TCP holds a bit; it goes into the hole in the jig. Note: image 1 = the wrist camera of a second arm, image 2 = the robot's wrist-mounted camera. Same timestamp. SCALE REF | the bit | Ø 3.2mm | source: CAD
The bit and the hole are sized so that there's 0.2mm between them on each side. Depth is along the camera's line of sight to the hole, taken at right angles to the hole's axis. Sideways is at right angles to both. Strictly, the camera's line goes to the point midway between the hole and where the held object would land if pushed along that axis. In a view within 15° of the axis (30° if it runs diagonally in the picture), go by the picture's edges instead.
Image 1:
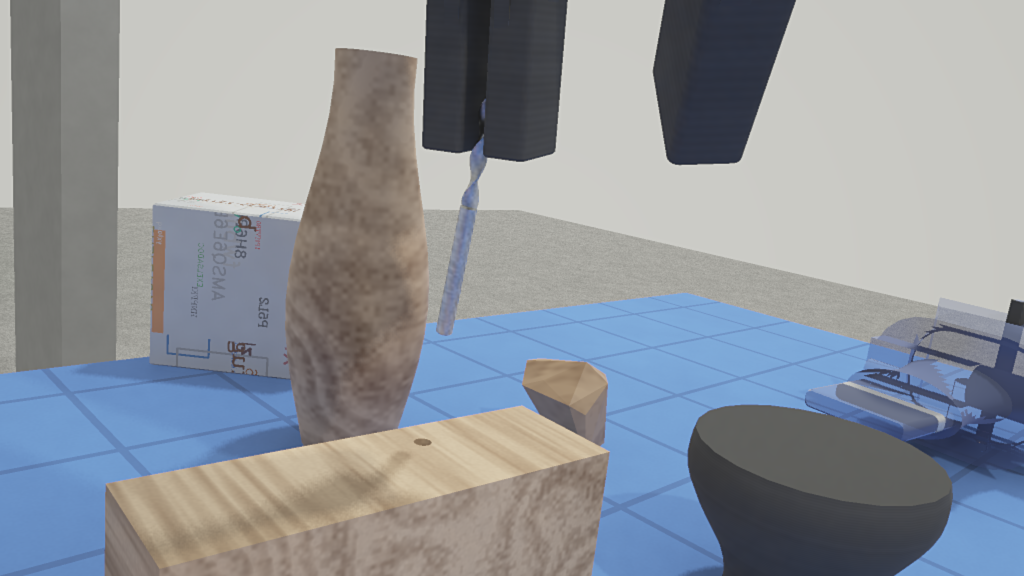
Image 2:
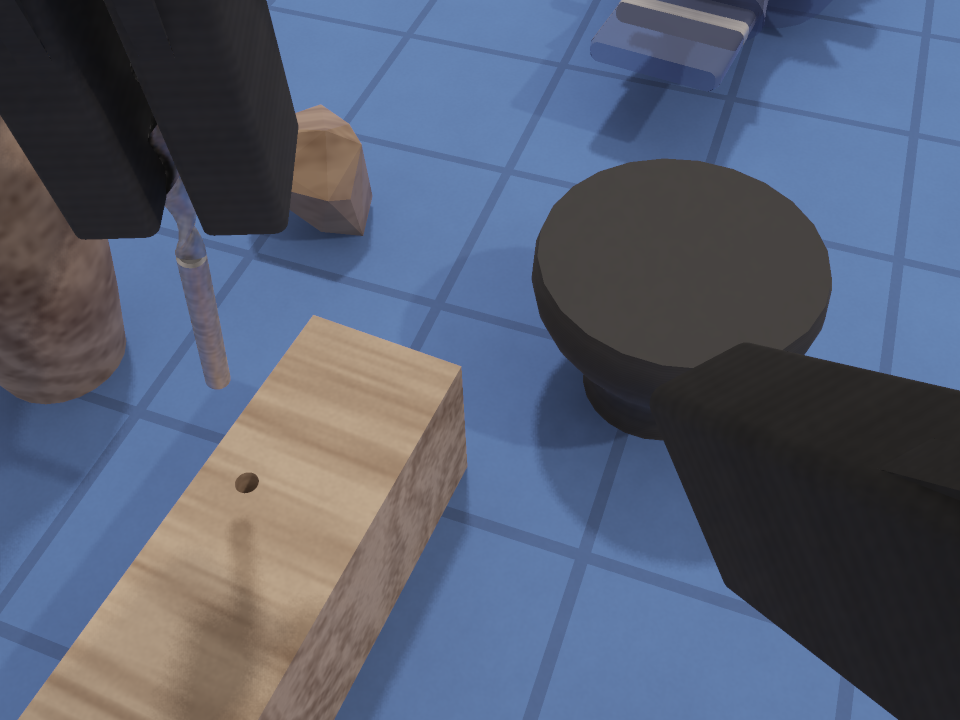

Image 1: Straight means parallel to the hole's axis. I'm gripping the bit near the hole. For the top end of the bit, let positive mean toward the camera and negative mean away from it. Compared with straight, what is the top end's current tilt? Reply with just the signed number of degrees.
8
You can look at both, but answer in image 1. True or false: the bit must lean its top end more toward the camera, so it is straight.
False
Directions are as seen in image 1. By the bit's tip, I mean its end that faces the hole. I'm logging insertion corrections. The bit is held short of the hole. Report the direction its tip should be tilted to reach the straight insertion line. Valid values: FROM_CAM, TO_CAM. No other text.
TO_CAM
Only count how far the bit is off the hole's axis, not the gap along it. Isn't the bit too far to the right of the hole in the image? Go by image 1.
Yes
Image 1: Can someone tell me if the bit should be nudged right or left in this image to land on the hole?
It should be nudged left.
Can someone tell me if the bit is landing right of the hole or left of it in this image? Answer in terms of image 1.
It's landing right of it.
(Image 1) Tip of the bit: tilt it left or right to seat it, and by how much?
Right by 5°
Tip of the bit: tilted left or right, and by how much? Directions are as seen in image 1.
Left by 5°
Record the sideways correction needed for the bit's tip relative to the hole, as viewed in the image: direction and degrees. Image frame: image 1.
Right, 5°
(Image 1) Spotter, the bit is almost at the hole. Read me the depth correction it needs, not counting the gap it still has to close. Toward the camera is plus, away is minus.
+2 mm
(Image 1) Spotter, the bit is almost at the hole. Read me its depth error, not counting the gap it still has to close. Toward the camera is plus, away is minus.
-2 mm
